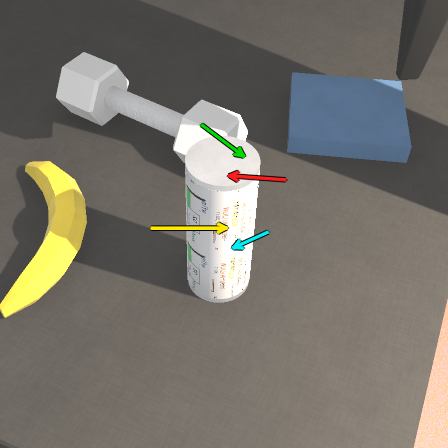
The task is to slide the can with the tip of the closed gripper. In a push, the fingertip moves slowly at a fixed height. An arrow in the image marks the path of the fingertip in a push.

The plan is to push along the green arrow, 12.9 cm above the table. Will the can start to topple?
Yes

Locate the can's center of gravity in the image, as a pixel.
(220, 224)
